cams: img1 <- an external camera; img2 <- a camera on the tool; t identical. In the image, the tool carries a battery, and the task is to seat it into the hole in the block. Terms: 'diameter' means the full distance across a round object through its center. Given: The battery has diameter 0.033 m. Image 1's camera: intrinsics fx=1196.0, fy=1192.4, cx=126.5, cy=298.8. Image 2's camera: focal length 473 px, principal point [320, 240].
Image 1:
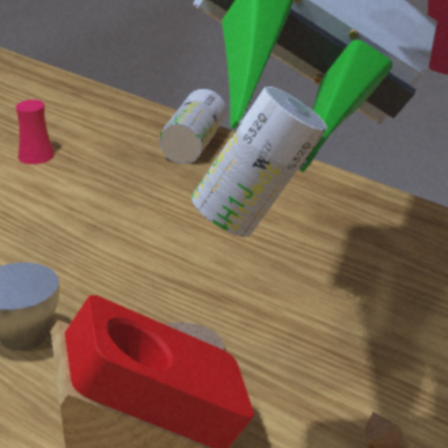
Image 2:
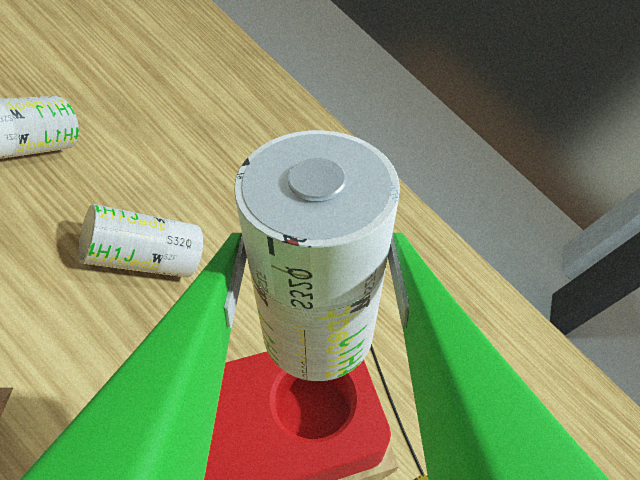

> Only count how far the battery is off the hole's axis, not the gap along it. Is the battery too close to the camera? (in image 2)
Yes.

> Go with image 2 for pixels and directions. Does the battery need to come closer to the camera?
No.

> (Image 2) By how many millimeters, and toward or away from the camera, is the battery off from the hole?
7.2 mm toward the camera.

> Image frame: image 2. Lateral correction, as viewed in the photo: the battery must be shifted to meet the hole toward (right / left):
Left

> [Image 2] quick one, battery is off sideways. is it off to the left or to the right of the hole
to the right

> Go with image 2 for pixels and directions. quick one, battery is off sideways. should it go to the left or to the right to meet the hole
to the left
